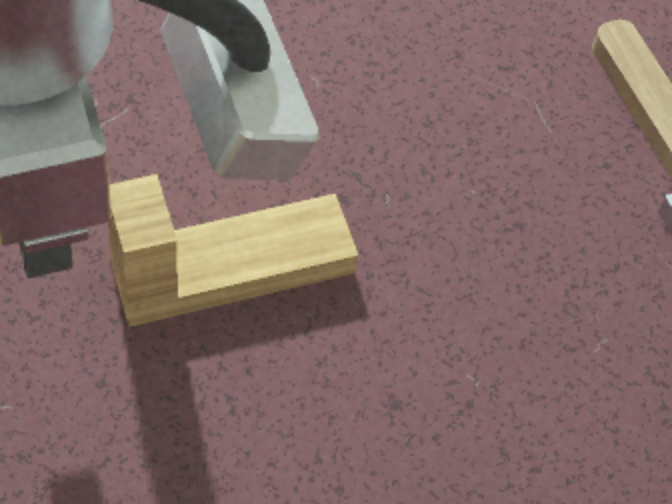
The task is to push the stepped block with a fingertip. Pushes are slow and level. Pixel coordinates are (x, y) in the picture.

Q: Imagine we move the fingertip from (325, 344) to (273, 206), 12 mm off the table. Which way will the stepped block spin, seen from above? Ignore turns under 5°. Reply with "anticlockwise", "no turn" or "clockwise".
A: anticlockwise

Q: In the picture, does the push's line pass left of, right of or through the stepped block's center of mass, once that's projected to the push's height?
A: Right of it

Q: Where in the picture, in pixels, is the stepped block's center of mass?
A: (198, 253)

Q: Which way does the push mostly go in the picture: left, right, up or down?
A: up
